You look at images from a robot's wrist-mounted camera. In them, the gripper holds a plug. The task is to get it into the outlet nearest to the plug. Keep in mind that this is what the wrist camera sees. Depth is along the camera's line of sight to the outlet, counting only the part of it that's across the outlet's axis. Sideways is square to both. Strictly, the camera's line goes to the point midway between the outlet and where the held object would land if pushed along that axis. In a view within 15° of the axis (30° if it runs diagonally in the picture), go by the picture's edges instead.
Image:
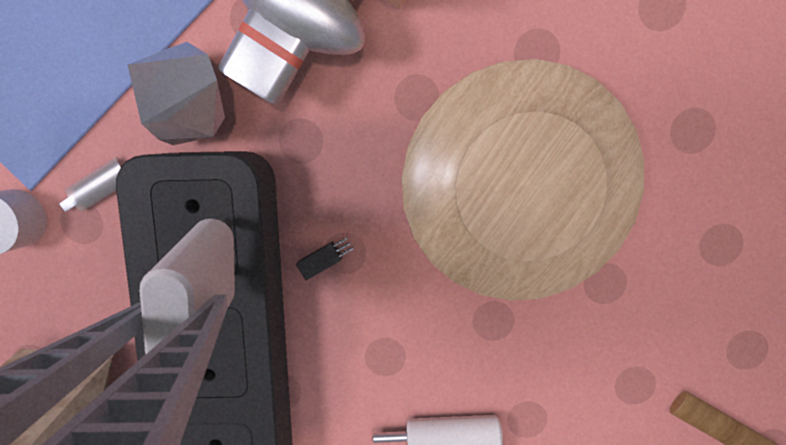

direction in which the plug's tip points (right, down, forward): [-0.05, -0.33, 0.94]

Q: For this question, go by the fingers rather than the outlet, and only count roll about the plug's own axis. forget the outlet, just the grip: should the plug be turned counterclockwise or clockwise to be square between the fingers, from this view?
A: counterclockwise
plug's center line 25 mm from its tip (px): (206, 274)

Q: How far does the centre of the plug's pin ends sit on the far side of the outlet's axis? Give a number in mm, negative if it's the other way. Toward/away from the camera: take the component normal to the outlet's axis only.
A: -8.9

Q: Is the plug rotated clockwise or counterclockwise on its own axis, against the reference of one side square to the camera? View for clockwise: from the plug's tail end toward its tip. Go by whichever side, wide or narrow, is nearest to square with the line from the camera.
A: counterclockwise
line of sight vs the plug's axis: 27°
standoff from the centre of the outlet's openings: 1.9 mm
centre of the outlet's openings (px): (194, 230)
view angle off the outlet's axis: 26°
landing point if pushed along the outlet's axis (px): (229, 244)

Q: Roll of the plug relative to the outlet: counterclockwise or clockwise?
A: clockwise

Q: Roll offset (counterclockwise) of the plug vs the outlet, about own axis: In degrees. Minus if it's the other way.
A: -6

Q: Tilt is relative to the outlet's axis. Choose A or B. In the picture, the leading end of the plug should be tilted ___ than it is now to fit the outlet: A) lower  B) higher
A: A

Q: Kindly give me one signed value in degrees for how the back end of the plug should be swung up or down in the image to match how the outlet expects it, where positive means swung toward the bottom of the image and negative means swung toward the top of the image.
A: -10°
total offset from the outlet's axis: 14.2 mm
